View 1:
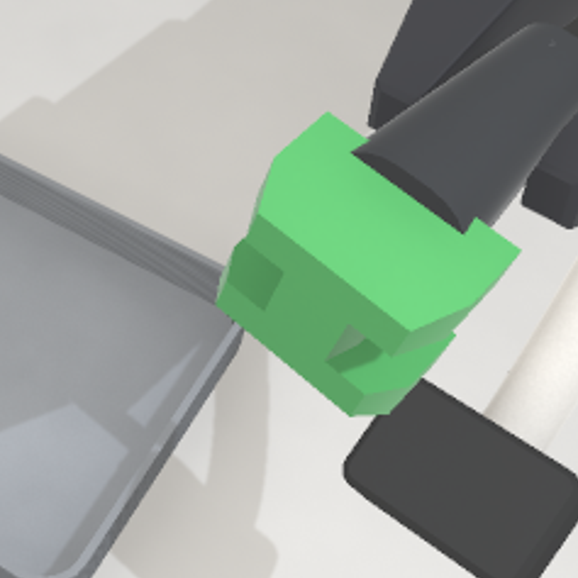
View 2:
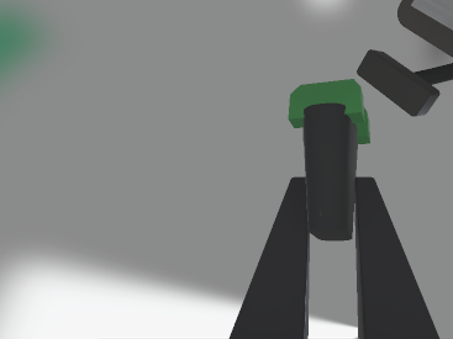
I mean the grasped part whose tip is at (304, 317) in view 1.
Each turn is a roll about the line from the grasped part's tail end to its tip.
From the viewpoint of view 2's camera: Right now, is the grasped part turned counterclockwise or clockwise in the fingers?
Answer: Counterclockwise
